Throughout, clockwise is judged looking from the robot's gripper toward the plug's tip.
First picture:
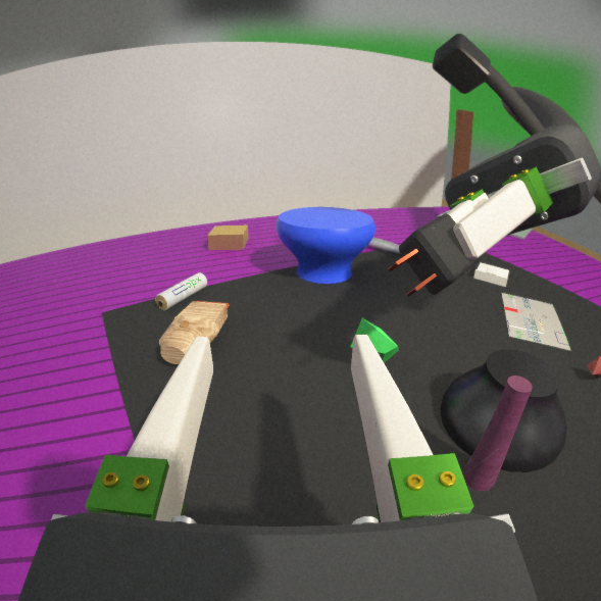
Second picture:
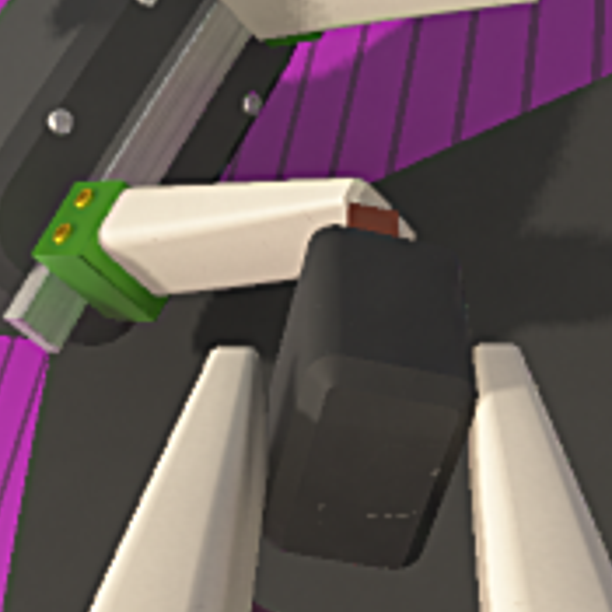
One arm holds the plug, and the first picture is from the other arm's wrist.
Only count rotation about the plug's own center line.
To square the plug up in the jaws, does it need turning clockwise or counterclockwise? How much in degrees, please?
16° counterclockwise
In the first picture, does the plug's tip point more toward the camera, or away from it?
Toward
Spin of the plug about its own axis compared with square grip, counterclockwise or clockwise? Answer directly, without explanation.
Clockwise
